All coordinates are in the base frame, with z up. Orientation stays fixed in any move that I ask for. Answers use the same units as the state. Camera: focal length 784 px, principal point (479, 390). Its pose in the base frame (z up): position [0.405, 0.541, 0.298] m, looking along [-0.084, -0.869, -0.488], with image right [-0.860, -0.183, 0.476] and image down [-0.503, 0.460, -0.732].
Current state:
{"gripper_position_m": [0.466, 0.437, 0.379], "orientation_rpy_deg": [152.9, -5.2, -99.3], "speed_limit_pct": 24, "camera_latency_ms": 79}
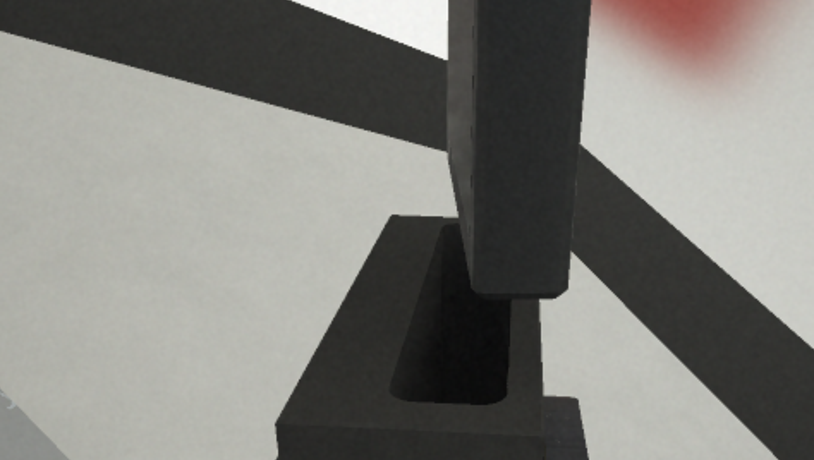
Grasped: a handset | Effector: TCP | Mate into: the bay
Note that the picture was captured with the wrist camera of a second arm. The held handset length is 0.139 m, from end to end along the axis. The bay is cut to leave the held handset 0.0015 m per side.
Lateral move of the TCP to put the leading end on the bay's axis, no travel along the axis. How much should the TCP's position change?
[0.003, 0.000, -0.001]
